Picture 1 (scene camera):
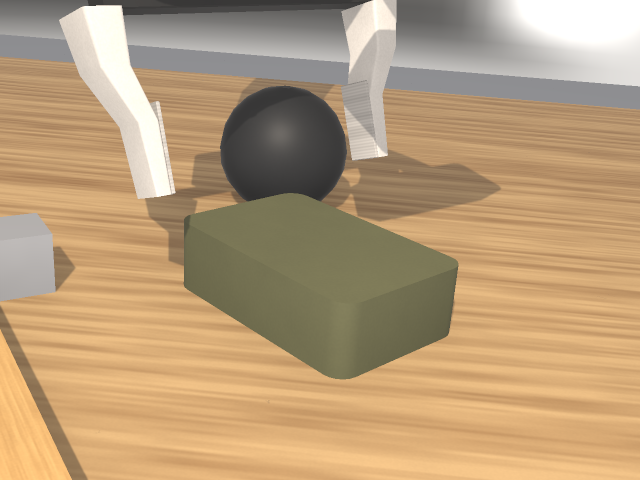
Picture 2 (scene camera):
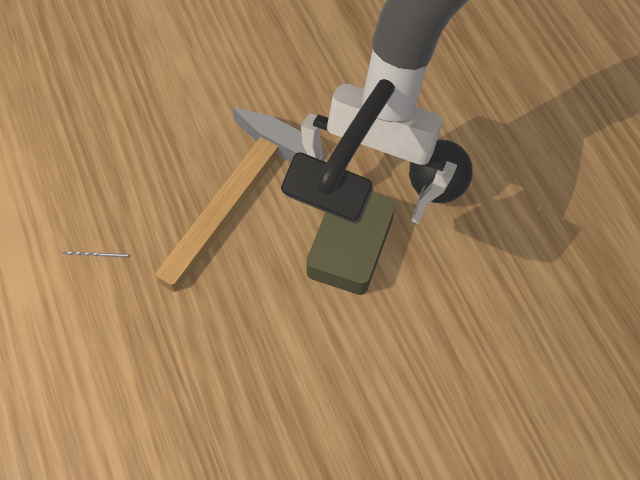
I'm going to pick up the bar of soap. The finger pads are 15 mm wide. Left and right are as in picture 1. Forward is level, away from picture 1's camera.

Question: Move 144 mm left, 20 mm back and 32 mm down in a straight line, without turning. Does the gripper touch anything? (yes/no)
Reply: yes
